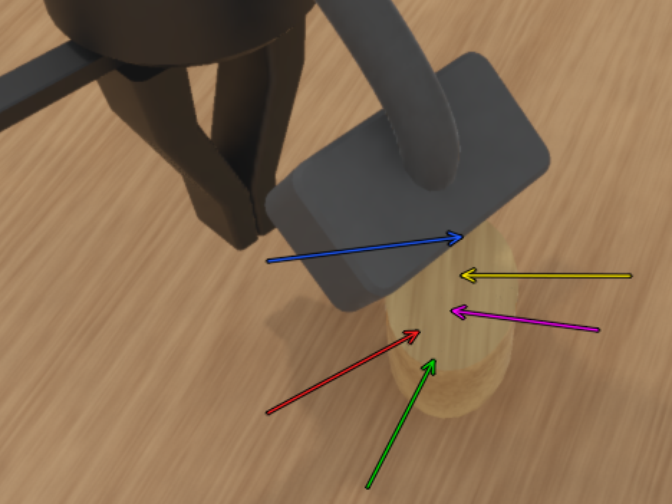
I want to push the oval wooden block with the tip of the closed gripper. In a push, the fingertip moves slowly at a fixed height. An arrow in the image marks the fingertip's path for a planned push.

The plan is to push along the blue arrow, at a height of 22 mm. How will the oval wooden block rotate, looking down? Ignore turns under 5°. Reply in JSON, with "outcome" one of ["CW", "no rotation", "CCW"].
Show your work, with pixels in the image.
The push goes from (268, 261) to (460, 237).
In the image, it goes mostly right.
The center of mass is at (451, 311). Projected to the push's height, it's at (451, 295).
The push's line passes above the center of mass.
Pushing right, above the center of mass, turns it clockwise.
Answer: {"outcome": "CW"}
